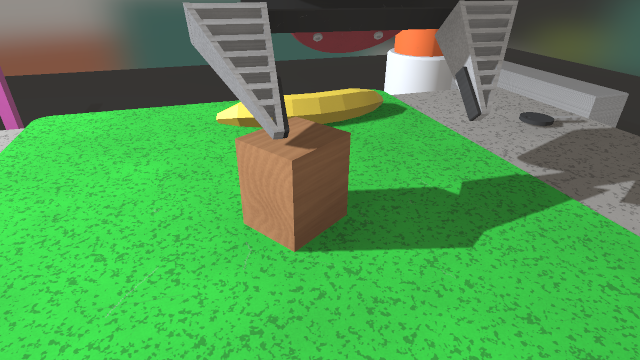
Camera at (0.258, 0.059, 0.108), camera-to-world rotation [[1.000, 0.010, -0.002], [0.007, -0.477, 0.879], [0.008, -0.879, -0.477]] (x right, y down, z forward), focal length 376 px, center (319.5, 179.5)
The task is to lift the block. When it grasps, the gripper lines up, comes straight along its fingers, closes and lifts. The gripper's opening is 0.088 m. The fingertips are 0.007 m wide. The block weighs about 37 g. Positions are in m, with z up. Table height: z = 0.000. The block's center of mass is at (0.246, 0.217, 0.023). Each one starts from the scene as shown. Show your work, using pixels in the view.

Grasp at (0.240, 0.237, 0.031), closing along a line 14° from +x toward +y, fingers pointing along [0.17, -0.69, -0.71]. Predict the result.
Open fingertips: (197, 154) and (367, 139)
Their height above the table: 0.031 m
Way in: clear.
The fingers overlap it by 0.010 m from their tips.
They meet a corner or a slope.
That's too steep for friction to hold.
Answer: It slips out as the fingers close.

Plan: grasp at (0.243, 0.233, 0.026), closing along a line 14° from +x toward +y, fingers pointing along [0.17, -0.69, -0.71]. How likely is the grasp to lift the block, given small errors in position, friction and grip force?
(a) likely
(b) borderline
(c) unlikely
Open fingertips: (202, 166) and (372, 150)
Their height above the table: 0.026 m
Way in: clear.
The fingers overlap it by 0.016 m from their tips.
They meet a corner or a slope.
That's too steep for friction to hold.
Answer: c
